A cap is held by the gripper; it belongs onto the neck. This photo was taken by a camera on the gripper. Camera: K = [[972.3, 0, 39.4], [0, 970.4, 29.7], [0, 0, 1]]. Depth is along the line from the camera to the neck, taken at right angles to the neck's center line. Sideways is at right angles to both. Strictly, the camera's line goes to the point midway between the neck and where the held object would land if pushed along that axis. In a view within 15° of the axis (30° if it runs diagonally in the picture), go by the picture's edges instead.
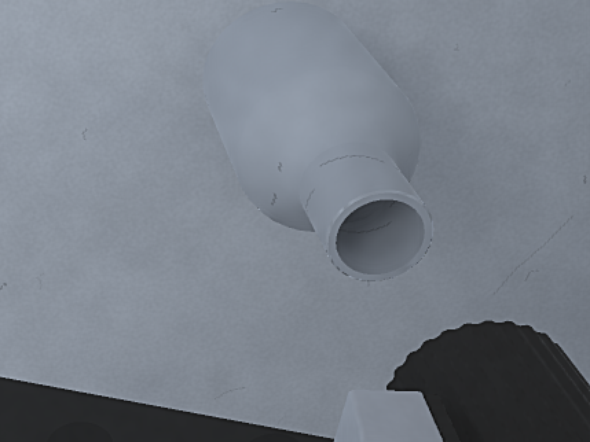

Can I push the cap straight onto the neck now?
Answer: Yes. It's lined up and straight, so push it straight on.
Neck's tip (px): [380, 237]
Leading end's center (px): [476, 396]
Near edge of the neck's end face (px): [356, 199]
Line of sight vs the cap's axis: 48 deg
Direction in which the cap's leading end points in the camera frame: [-0.03, -0.38, 0.93]
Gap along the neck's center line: 27 mm
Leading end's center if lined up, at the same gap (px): [477, 397]
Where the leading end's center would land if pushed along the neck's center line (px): [379, 237]
